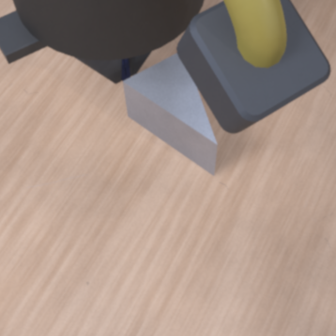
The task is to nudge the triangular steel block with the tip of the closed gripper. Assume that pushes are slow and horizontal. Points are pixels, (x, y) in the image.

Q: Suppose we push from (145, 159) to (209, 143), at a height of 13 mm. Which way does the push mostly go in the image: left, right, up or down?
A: right

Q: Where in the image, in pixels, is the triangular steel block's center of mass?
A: (173, 108)

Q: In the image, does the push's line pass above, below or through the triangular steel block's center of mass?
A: Below it

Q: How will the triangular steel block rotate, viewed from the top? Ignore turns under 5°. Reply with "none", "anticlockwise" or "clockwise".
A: anticlockwise
